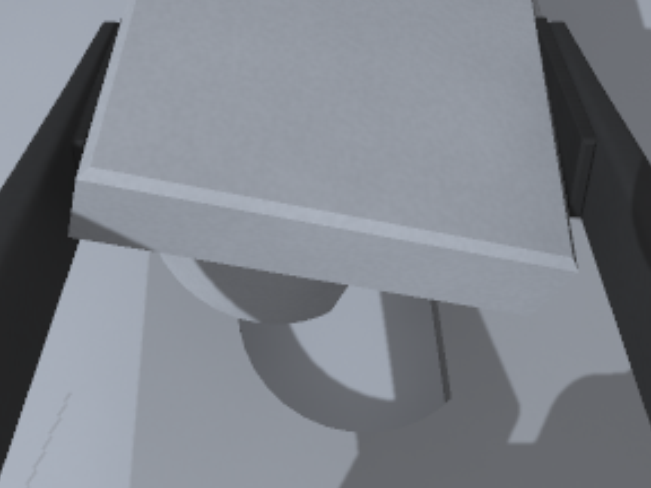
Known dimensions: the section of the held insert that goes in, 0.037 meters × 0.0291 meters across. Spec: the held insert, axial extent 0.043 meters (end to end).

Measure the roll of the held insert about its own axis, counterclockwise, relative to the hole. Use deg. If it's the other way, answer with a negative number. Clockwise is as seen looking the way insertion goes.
-6.3

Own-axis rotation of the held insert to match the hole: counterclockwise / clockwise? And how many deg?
counterclockwise, 6.3 degrees

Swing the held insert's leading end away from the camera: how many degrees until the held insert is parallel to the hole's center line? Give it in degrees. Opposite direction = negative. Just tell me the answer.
1.4

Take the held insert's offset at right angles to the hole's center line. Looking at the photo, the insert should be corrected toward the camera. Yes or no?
Yes

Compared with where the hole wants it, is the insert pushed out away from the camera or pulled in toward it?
Pushed out

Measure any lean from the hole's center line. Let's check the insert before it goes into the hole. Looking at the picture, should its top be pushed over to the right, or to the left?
Left

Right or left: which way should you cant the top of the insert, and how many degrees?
Left, 14.7 degrees
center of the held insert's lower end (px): (269, 206)
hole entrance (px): (362, 301)
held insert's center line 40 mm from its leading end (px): (345, 43)
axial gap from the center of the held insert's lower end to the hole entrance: 16.5 mm
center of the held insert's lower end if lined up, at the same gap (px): (368, 255)
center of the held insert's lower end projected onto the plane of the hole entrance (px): (271, 255)
